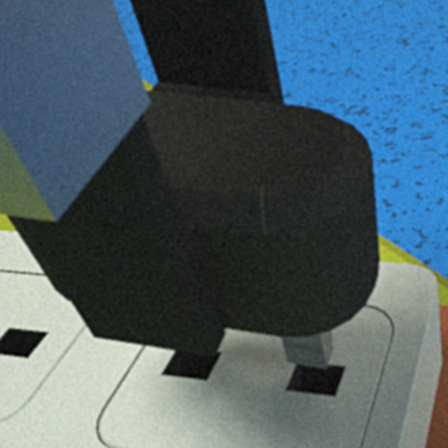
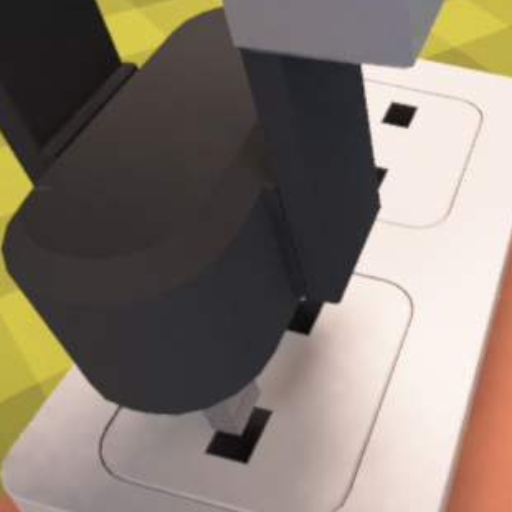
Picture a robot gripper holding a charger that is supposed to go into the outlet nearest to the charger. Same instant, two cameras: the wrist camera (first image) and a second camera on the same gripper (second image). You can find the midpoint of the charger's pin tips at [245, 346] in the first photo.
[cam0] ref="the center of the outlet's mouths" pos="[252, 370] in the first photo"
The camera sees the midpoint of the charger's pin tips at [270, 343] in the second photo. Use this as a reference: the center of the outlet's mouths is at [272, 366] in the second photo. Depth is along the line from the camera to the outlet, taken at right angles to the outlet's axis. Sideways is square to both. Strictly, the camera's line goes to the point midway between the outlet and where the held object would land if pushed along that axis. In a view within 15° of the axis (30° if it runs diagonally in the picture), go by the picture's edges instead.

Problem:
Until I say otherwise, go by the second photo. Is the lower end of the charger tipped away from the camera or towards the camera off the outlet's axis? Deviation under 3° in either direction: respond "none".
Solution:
none
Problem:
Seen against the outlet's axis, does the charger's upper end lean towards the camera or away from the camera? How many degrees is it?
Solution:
1° towards
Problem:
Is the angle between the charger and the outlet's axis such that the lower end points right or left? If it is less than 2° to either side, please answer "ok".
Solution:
right
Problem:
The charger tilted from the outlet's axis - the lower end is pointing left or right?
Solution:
right
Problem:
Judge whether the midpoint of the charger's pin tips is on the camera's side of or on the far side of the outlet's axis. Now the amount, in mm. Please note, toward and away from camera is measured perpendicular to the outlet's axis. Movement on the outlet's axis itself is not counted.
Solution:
0 mm
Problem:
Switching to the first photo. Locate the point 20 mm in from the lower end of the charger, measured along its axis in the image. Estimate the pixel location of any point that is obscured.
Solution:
[216, 263]
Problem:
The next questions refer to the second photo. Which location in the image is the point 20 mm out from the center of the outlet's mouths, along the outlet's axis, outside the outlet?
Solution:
[259, 276]
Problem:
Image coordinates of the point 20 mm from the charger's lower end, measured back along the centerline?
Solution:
[236, 251]
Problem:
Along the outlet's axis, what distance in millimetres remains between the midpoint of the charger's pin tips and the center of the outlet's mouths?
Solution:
6 mm
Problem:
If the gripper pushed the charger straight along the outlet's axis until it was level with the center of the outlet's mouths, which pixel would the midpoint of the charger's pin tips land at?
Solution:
[274, 367]
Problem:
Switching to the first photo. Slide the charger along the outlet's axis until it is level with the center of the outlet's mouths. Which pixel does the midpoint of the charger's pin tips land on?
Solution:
[253, 369]
